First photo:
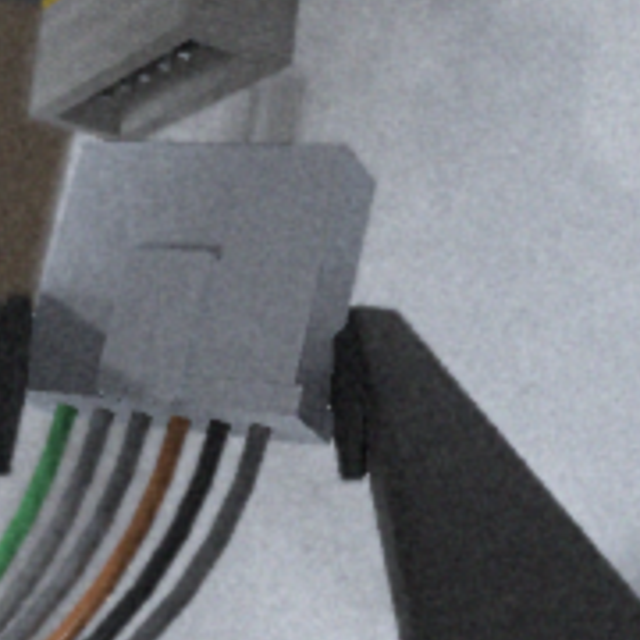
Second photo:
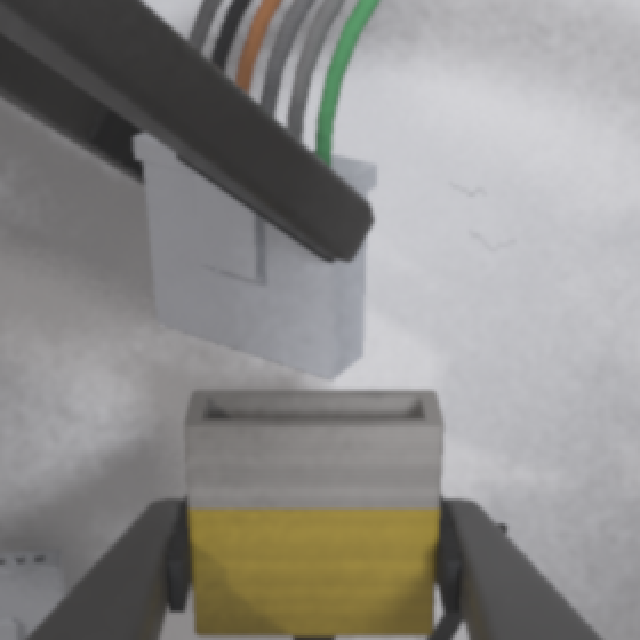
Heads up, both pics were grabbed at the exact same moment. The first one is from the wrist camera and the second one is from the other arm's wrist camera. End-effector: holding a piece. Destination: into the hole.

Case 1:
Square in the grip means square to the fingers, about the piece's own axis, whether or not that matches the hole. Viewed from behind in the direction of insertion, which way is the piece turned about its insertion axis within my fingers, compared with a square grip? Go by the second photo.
Anticlockwise
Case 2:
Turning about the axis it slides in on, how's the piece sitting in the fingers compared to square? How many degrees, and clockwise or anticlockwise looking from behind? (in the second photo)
27.1 degrees anticlockwise
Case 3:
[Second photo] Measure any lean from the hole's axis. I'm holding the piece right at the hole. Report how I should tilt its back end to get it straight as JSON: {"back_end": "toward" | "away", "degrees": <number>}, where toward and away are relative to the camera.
{"back_end": "away", "degrees": 8.8}
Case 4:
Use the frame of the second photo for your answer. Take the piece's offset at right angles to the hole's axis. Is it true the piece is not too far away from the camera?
No
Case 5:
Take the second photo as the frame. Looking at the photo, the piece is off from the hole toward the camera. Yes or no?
No
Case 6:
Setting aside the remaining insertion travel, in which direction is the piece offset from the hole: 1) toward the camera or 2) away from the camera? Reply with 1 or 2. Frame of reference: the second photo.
2
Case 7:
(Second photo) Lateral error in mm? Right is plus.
-5.4 mm
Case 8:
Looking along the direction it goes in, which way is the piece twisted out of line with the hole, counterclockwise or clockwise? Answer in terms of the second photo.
It's twisted 32.9° clockwise out of line.
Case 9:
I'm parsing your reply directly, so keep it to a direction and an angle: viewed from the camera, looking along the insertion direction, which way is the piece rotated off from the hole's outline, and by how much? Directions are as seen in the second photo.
clockwise 32.9°
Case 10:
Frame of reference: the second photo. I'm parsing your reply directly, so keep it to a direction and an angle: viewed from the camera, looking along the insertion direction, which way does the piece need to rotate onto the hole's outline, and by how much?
counterclockwise 32.9°
